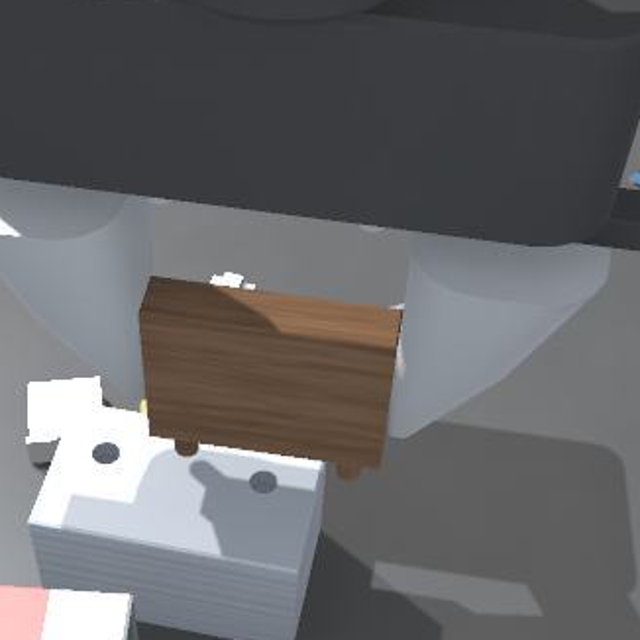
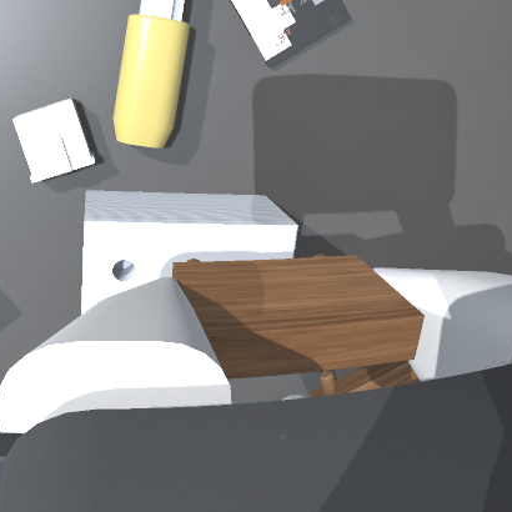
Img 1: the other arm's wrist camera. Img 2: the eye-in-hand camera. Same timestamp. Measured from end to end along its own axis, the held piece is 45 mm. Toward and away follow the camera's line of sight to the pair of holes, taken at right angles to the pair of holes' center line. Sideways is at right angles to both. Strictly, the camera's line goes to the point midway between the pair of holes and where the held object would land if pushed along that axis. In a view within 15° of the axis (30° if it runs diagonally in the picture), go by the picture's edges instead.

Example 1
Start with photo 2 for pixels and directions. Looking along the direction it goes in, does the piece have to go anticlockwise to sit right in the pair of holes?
No
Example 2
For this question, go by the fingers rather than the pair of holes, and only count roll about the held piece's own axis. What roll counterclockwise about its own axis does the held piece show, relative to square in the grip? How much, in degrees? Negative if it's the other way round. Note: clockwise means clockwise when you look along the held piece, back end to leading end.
0
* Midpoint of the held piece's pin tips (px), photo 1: (267, 461)
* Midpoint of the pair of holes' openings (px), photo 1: (184, 467)
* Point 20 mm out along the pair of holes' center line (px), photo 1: (181, 406)
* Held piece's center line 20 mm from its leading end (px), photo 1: (268, 399)
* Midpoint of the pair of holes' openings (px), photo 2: (189, 271)
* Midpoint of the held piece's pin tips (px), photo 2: (257, 265)
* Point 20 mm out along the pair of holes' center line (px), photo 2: (203, 304)
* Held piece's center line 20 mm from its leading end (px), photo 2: (279, 297)
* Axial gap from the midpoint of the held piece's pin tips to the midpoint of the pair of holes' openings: 0.0031 m
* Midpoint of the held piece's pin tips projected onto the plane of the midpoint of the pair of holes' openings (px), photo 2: (254, 260)
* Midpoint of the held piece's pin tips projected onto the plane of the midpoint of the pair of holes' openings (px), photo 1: (266, 470)
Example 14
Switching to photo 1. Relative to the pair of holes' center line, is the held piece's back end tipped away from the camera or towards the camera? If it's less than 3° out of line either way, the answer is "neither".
neither
